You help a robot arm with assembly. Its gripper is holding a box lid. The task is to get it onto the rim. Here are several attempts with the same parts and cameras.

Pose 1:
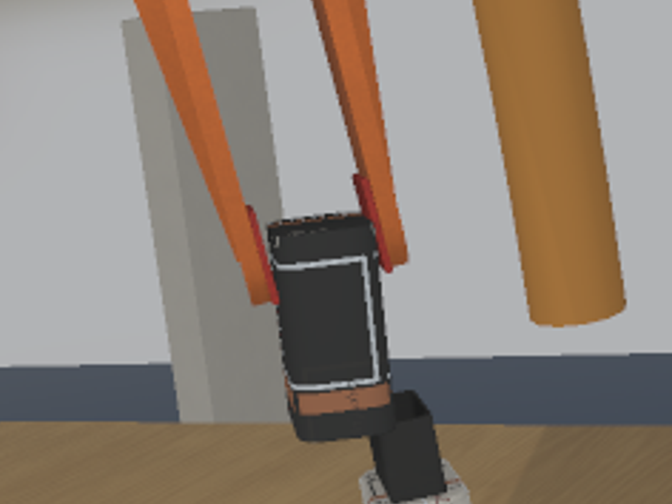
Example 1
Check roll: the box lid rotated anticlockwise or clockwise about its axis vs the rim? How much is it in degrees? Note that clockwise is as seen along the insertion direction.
0°
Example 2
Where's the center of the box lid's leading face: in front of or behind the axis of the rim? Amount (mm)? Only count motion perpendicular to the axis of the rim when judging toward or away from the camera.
In front, 5.3 mm
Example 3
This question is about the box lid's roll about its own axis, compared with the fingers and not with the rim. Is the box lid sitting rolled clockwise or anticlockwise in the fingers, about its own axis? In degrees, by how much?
0°
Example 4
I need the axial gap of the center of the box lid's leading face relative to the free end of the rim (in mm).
1.0 mm

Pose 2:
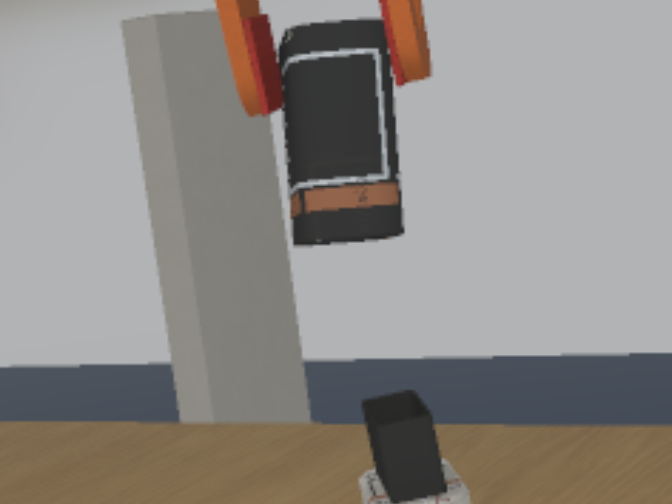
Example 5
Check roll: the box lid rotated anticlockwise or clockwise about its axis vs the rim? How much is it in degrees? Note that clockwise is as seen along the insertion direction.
Anticlockwise, 1°
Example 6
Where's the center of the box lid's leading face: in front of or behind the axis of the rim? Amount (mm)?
In front, 6.2 mm
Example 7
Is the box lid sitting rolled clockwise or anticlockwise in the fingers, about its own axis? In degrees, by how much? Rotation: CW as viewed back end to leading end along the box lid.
Anticlockwise, 17°
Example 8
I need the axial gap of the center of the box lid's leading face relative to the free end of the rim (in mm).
31.4 mm

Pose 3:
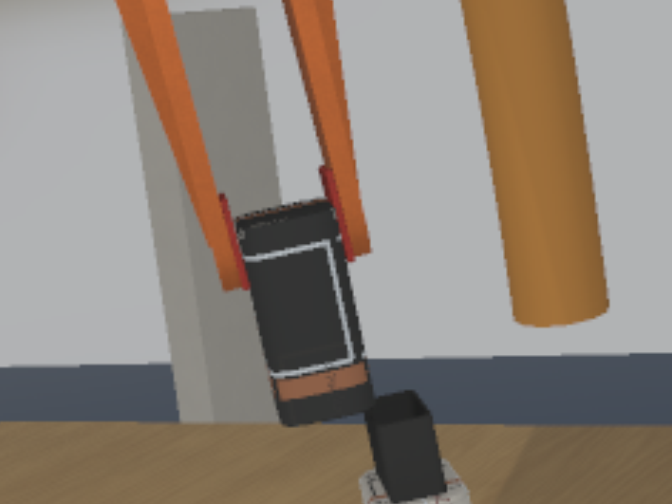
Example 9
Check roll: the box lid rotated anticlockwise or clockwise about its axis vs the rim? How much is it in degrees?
0°
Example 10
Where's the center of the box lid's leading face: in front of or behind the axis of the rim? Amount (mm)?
Behind, 0.5 mm
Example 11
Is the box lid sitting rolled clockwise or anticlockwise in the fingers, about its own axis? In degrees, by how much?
0°
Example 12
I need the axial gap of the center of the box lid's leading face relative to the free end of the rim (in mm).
3.3 mm

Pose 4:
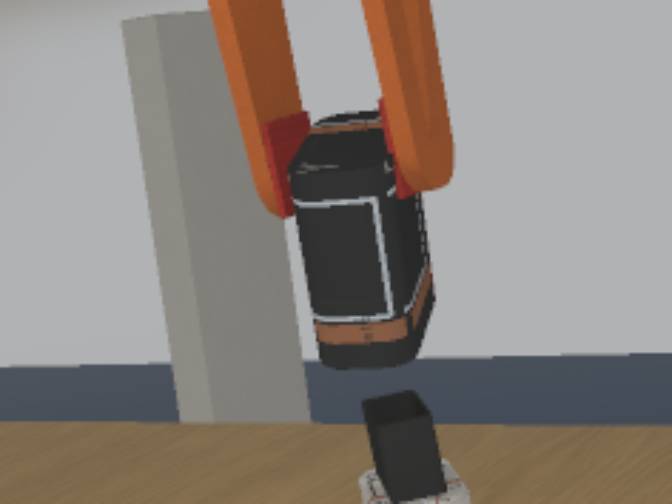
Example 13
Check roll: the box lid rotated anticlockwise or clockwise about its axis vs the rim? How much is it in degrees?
Clockwise, 19°
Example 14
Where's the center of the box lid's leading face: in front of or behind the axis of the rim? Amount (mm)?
In front, 4.3 mm
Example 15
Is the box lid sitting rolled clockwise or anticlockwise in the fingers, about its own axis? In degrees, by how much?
Anticlockwise, 12°
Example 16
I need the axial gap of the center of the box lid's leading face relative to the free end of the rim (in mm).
14.9 mm

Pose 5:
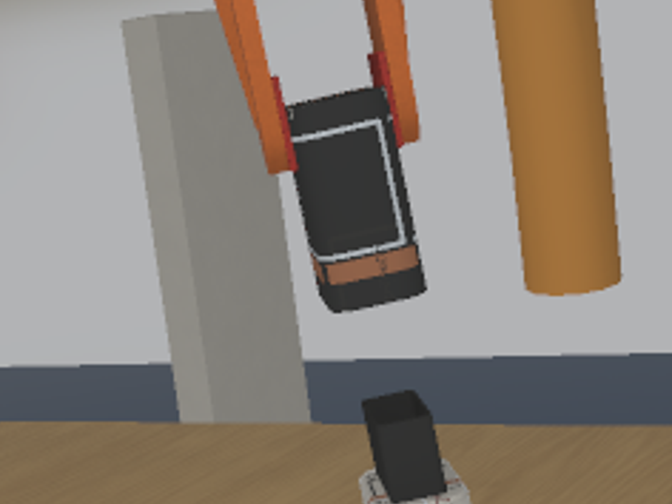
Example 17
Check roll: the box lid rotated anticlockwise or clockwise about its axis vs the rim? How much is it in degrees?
0°
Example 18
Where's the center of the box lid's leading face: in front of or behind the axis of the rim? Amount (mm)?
0.0 mm
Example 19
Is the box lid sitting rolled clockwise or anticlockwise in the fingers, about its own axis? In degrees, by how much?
0°
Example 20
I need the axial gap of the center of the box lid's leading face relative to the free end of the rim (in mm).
20.8 mm

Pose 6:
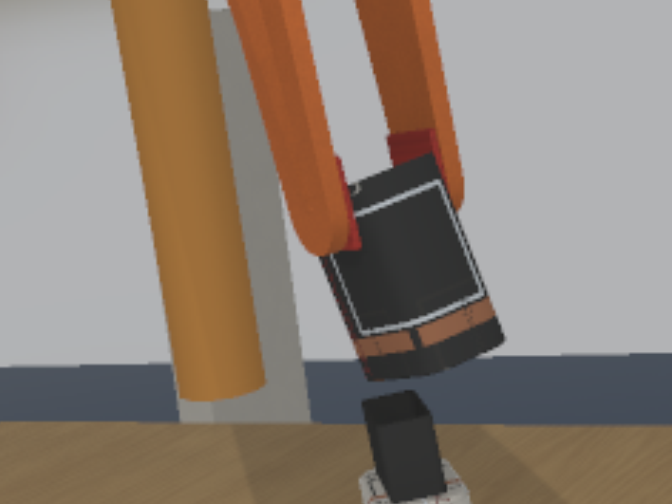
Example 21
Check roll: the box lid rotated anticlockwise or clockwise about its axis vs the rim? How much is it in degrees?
Anticlockwise, 22°
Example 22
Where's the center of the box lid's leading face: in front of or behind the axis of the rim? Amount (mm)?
Behind, 1.6 mm
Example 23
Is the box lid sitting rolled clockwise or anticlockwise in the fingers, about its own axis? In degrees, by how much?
0°
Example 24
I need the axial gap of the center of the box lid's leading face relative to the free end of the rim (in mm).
6.2 mm

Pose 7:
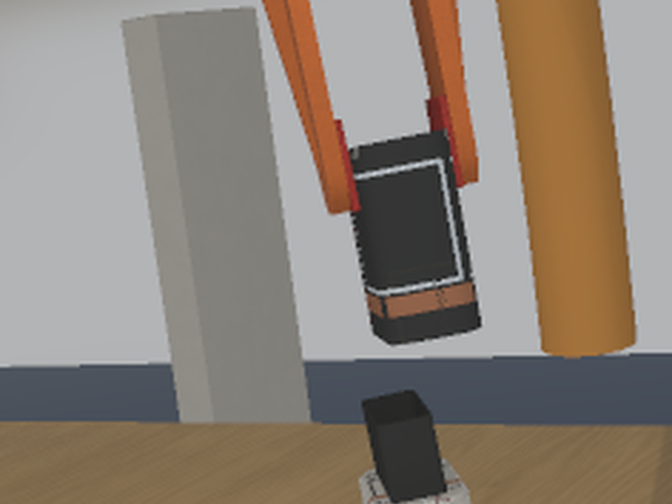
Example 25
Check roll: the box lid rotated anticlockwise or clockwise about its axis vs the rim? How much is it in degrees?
Anticlockwise, 1°
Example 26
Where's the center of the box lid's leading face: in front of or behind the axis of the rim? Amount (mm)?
Behind, 7.7 mm
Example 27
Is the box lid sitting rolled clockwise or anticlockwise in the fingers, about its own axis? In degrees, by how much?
0°
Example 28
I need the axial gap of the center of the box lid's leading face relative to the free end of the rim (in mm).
10.8 mm

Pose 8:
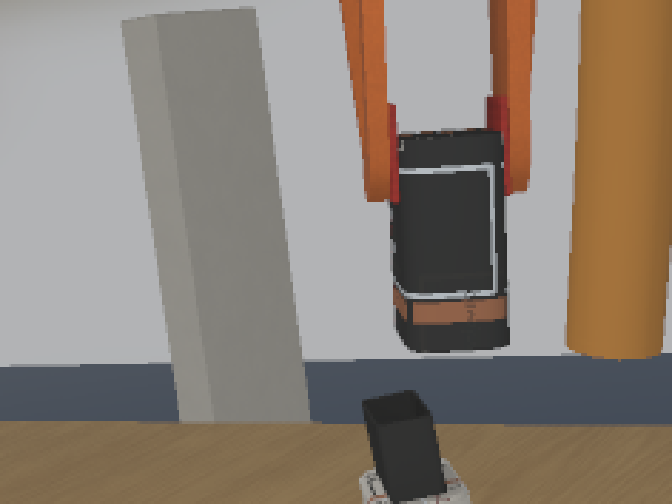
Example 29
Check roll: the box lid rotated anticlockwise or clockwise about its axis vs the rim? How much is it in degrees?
Clockwise, 2°
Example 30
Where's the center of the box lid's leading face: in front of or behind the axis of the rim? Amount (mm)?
In front, 4.6 mm
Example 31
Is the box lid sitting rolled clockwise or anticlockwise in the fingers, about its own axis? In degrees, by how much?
0°
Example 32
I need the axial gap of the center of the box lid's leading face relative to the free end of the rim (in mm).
11.3 mm
